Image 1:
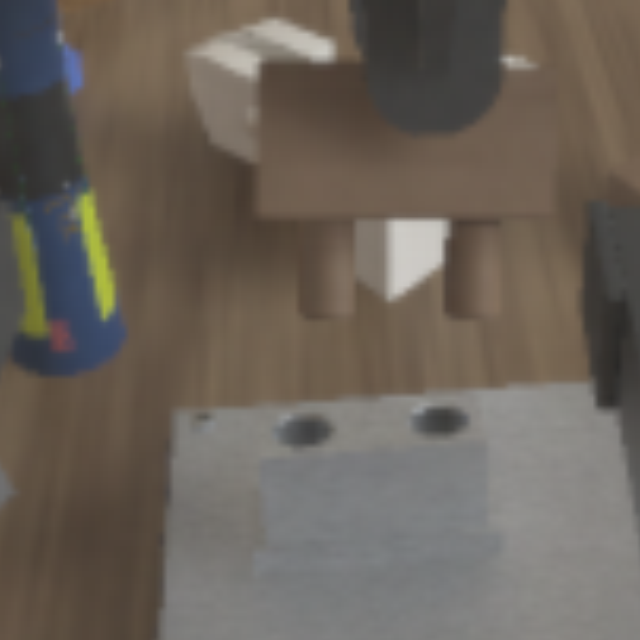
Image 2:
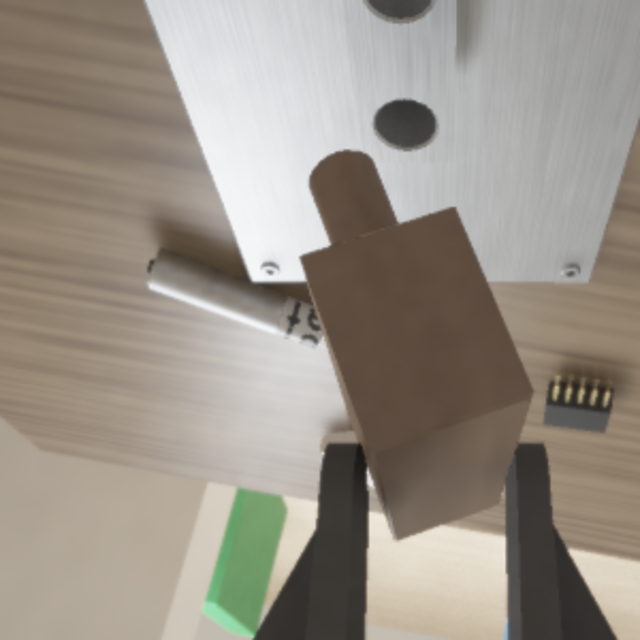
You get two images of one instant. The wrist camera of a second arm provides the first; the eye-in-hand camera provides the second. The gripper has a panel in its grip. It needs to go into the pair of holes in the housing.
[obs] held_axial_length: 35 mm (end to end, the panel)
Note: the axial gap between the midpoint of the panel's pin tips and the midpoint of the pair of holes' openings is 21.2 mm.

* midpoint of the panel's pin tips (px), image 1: [399, 317]
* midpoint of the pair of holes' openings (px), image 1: [371, 424]
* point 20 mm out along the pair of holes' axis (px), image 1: [366, 306]
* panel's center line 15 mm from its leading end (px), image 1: [401, 209]
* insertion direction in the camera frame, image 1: [0.02, 0.88, 0.47]
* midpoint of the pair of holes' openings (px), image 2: [402, 63]
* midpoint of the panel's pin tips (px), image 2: [350, 226]
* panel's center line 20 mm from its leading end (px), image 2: [405, 370]
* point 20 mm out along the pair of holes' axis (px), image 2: [399, 194]
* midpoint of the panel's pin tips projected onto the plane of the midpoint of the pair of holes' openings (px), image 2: [356, 90]
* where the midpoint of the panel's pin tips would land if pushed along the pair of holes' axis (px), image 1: [403, 445]
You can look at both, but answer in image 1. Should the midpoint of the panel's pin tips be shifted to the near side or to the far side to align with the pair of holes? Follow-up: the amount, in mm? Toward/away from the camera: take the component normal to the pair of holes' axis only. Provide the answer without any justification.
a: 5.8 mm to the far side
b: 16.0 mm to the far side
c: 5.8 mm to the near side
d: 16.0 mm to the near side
a
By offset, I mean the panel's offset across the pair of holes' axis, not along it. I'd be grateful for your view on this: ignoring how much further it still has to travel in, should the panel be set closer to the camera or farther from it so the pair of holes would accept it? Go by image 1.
farther
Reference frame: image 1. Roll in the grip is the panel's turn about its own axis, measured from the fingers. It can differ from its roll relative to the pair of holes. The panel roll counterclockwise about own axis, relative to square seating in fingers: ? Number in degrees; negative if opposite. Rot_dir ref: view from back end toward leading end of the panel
-0.9
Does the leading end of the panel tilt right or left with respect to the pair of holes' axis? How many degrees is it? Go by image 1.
2.8° left
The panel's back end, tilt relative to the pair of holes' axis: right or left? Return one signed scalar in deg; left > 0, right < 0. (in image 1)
-2.8
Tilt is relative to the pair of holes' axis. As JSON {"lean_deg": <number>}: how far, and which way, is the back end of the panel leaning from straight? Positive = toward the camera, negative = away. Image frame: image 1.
{"lean_deg": -20.7}
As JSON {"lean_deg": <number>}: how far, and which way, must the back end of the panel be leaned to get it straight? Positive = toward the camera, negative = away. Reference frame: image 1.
{"lean_deg": 20.7}
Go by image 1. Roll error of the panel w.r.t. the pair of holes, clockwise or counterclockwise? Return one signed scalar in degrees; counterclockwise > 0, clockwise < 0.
0.6
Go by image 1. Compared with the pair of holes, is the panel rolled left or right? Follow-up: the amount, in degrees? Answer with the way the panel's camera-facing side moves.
0.6° right
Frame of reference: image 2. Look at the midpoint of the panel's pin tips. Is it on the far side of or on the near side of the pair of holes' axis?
far side
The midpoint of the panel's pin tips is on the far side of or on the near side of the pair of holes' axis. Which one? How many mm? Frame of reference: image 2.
4.7 mm to the far side
